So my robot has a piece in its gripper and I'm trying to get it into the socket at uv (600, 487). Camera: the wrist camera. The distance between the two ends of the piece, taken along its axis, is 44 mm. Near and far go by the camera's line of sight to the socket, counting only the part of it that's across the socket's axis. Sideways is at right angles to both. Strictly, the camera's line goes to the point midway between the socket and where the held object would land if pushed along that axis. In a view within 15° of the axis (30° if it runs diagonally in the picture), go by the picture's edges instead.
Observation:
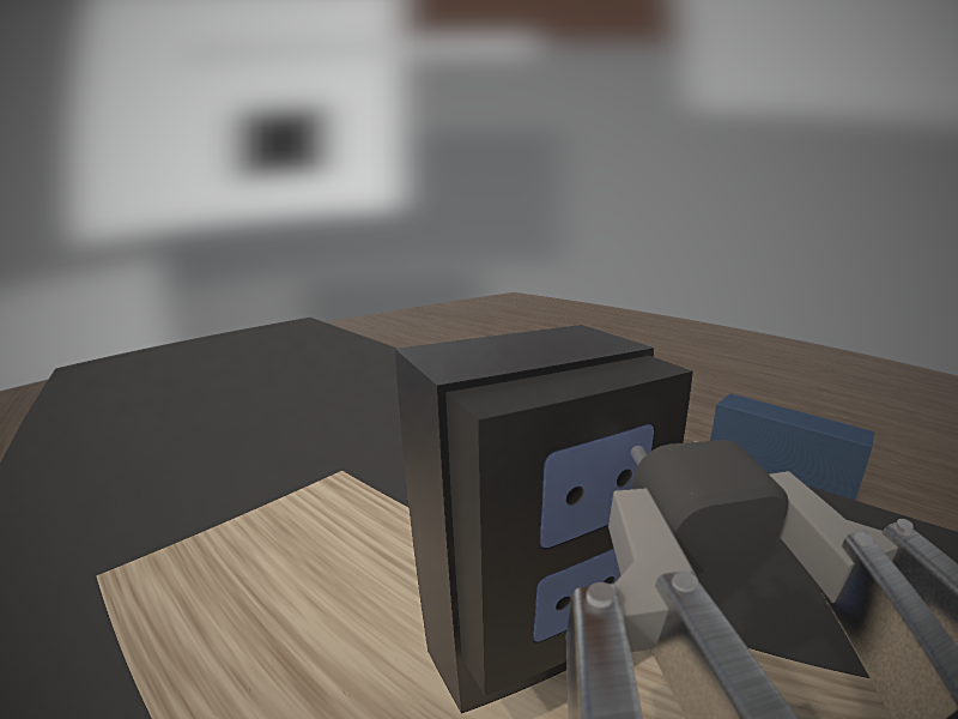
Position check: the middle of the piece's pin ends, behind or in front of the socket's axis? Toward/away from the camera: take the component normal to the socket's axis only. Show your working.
Tip at [665, 449], socket at [600, 487]
Gap along the axis ≈ 6.3 mm
Pushed straight in, it lands at [651, 441]
Its miss has a component of 19.0 px away from the viewer
Scale that way ≈ 1.99 px/mm
Offset = 19.0 / 1.99 = 9.5 mm
Final answer: behind
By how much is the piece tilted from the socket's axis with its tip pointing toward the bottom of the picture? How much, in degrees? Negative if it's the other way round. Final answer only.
-16
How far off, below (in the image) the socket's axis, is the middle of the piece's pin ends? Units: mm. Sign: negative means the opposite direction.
-20.0
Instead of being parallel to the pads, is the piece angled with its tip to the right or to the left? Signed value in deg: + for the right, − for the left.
0
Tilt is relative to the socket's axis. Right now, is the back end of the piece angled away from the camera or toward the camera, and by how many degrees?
Toward the camera, 20 degrees
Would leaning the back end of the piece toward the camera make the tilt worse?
Yes
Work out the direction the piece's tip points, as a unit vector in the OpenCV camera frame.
[-0.01, -0.29, 0.96]
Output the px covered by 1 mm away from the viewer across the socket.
2.1
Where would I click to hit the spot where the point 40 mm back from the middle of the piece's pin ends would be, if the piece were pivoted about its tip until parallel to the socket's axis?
[772, 506]
